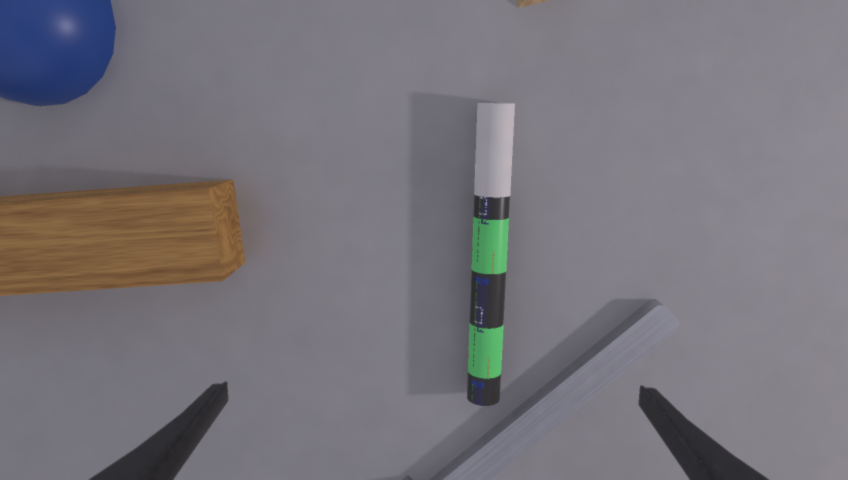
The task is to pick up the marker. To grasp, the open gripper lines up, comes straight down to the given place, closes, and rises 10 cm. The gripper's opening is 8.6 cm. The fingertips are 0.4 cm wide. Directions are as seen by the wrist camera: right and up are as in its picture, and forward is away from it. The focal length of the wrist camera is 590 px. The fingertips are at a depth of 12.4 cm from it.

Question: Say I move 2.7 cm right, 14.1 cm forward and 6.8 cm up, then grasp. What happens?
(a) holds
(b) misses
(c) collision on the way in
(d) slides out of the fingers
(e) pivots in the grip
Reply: a

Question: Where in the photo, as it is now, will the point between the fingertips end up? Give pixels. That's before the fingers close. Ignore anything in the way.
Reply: (488, 160)

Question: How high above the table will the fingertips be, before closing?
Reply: 0.6 cm
